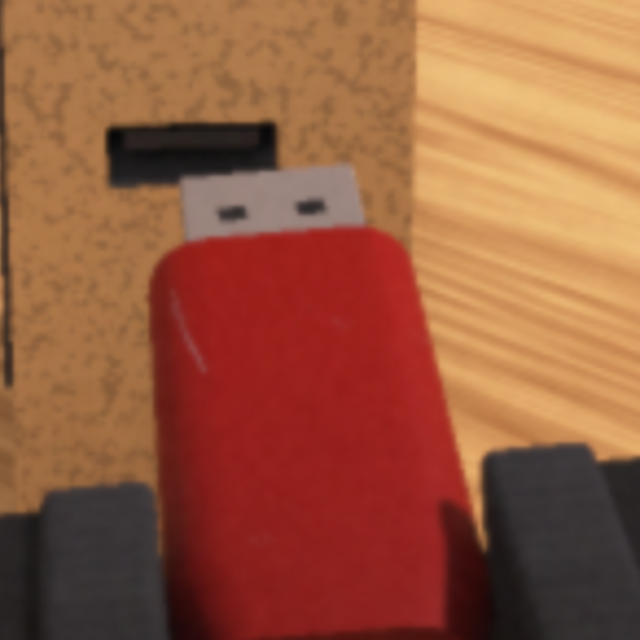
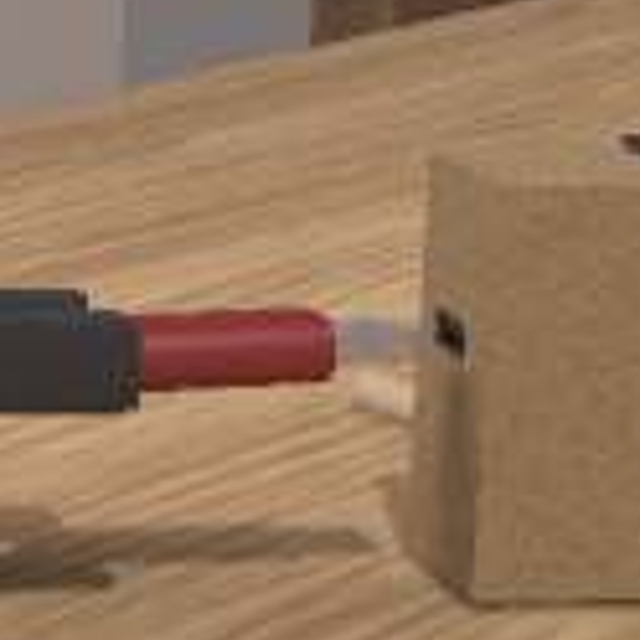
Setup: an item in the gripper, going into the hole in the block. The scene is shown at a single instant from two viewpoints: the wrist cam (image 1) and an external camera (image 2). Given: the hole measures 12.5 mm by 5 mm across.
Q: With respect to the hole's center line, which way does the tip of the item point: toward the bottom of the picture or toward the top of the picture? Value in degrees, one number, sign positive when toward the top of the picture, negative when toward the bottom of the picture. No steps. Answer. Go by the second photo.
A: 3
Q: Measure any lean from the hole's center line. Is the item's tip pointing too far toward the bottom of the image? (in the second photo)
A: No
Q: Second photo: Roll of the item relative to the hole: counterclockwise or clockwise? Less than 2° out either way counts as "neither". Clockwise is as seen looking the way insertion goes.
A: counterclockwise
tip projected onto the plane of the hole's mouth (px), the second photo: (461,339)
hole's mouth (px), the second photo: (449,334)
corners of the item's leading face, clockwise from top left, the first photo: (178,177), (352,162), (356,219), (183,234)
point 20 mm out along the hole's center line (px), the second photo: (308,335)
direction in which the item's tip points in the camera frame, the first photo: [-0.01, -0.33, 0.94]
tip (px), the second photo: (404,339)
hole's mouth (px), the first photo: (192,154)
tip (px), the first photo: (267,198)
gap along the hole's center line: 8 mm
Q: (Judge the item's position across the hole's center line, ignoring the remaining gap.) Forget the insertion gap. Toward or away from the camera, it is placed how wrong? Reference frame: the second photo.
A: Too much toward the camera
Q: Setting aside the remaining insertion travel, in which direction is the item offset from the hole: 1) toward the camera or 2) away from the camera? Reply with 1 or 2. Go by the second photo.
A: 1
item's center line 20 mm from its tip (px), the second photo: (260,346)
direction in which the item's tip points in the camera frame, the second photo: [0.98, -0.05, 0.21]
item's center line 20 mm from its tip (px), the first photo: (291,356)
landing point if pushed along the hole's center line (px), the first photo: (258,148)
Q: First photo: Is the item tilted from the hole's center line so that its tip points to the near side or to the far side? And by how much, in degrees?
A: 3° to the near side
